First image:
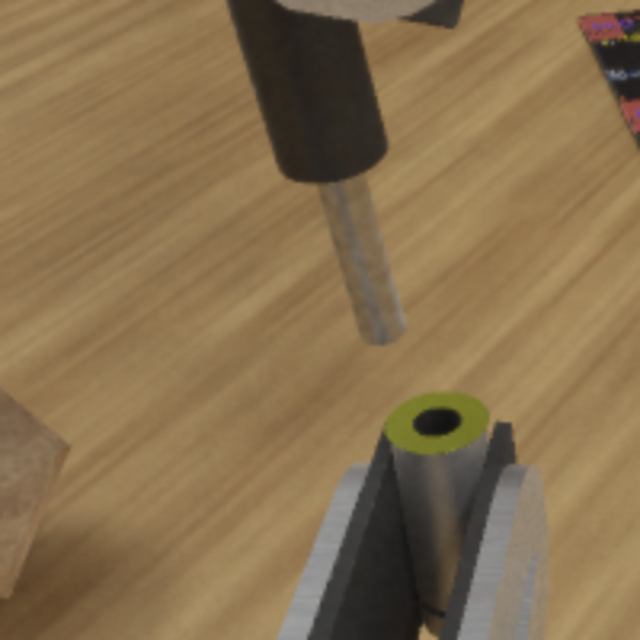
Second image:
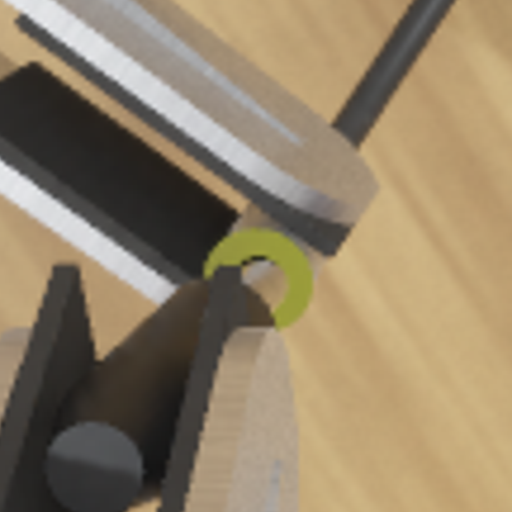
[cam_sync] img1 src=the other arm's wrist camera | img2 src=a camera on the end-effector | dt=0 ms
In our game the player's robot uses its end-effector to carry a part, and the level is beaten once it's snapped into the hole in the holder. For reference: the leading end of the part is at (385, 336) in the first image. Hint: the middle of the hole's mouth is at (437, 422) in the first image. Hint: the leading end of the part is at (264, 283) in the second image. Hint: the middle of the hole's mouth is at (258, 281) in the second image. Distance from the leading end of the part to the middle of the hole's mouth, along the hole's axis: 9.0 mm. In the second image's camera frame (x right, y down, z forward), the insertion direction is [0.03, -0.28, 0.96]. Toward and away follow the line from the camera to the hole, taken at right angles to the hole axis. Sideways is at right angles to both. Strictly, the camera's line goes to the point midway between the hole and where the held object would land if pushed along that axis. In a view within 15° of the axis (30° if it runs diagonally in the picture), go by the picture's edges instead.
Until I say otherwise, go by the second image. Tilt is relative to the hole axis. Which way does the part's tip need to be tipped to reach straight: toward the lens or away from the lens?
Toward the lens, by 4°.
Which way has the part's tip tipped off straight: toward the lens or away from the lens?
Away from the lens, by 4°.
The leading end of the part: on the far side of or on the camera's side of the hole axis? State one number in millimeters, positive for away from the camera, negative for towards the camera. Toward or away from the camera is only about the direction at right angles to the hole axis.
-3
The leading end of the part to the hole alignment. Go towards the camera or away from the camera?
away
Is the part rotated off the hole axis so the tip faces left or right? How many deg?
right, 4°
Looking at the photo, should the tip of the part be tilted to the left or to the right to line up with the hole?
To the left.
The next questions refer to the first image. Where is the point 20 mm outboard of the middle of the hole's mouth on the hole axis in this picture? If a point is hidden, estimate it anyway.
(407, 224)
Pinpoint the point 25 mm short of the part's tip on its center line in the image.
(310, 73)
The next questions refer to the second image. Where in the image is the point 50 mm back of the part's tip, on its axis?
(102, 461)
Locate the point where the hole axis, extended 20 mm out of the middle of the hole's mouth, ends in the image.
(213, 361)
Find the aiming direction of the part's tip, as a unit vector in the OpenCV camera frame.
[0.05, -0.19, 0.98]
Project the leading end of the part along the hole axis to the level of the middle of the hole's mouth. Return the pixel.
(282, 250)
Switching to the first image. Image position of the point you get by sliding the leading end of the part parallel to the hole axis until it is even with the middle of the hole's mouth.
(399, 421)
